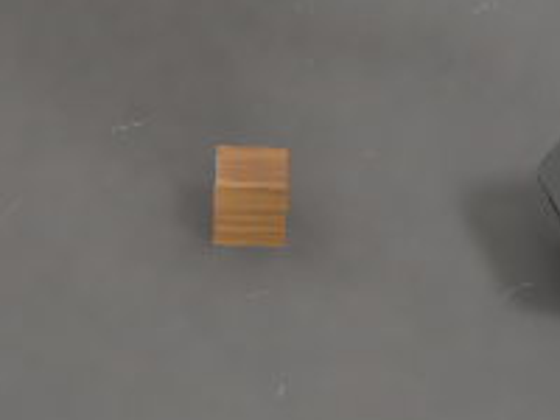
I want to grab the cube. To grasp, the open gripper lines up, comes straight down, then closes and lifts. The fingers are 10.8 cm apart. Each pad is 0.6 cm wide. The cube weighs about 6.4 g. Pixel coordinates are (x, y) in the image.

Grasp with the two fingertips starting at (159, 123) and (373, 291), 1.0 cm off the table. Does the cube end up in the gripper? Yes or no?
Yes
